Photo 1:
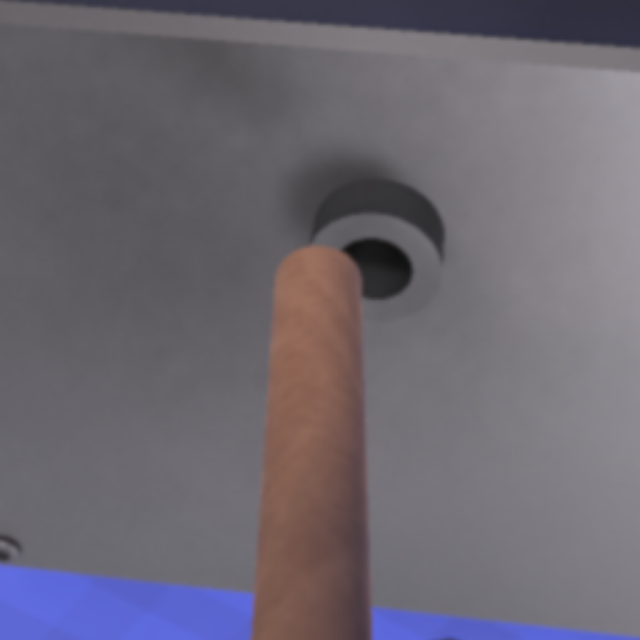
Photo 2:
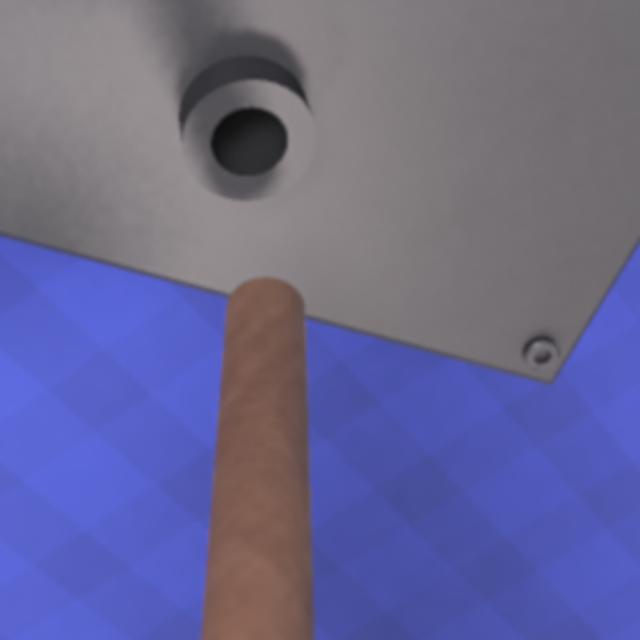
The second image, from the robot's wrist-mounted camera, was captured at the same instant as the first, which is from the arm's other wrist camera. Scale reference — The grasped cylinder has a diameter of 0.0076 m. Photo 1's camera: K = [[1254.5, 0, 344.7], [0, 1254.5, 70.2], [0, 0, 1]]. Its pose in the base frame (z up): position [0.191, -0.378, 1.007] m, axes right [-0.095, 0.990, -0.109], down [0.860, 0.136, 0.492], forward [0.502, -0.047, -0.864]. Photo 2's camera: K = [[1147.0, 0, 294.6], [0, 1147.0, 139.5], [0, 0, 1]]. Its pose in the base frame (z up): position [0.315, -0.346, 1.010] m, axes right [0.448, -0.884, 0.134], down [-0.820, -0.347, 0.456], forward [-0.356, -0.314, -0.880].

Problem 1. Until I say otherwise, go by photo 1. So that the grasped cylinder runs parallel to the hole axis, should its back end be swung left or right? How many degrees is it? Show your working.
Tip at (318, 281)
30 mm back along its center line: (313, 556)
If it were straight, that would be at (260, 567)
The difference has a component of 49.9 px right
At about 15.01 px/mm, that's 49.9 / 15.01 = 3.3 mm
Its back end leans asin(3.3 / 30) = 6° that way, so its tip points left
Final answer: Left, 6°
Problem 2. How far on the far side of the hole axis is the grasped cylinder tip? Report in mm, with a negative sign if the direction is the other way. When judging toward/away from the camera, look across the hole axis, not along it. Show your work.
Photo 1: tip at (318, 281), hole at (373, 269)
Photo 2: tip at (265, 310), hole at (249, 142)
Let g be the gap along the axis, d the offset away from photo 1's camera, and s the offset to the right in photo 1
s ≈ -5.0 mm
In photo 1 it looks 1.8 mm out along the axis: 0.63 g + 0.78 d + 0.02 s = 1.8
In photo 2 it looks 15.9 mm out along the axis: 0.47 g - 0.69 d - 0.55 s = 15.9
Solving: g = 14.4 mm, d = -9.2 mm
Final answer: -9.2
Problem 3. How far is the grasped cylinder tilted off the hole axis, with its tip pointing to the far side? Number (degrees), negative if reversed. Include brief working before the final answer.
If it were straight, the grasped cylinder would be seen about 40° from end-on
It's seen about 37° from end-on
Its back end leans 40 - 37 = 3° to the near side, so its tip points to the far side
Final answer: +3
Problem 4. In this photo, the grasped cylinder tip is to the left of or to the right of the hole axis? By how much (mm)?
Left, 5.0 mm
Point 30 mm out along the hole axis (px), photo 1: (340, 503)
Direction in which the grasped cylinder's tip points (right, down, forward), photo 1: [-0.01, -0.46, 0.89]
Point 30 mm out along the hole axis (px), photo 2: (287, 316)
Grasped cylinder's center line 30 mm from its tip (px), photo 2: (259, 557)
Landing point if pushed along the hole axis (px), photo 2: (250, 230)
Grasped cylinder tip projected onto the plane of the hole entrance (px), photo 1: (336, 187)
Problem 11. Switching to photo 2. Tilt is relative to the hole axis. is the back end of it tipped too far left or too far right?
left
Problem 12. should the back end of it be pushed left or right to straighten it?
right
